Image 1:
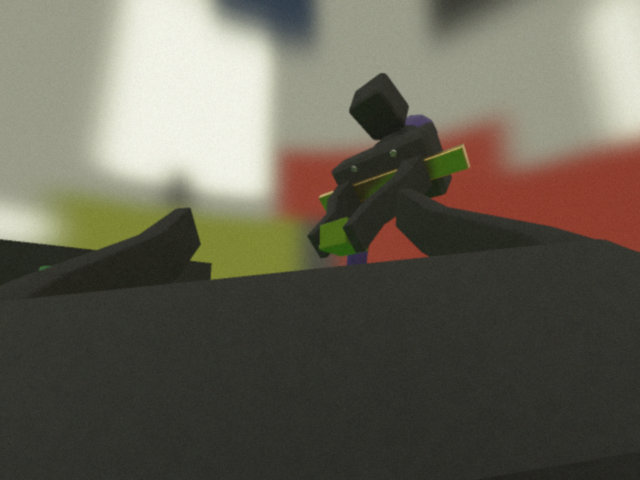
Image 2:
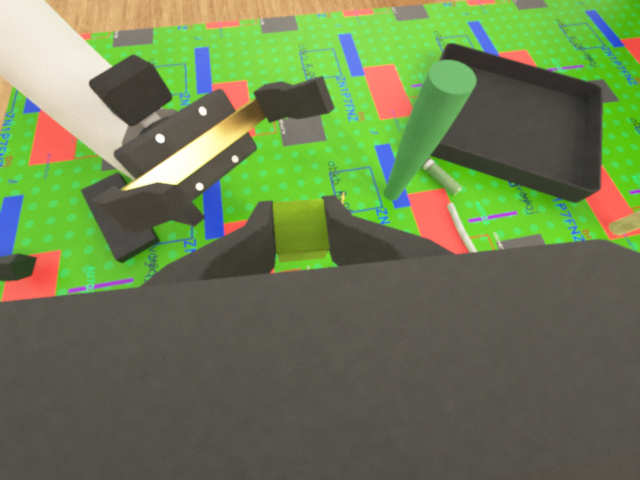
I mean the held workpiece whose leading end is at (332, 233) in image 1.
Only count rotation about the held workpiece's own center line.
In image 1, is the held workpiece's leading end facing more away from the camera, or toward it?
Toward

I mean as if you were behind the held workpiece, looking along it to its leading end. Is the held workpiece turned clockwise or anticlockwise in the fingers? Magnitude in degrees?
Clockwise, 3°

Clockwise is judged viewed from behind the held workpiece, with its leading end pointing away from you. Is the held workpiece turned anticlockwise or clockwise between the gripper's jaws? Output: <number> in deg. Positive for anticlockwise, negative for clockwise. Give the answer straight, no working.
-3
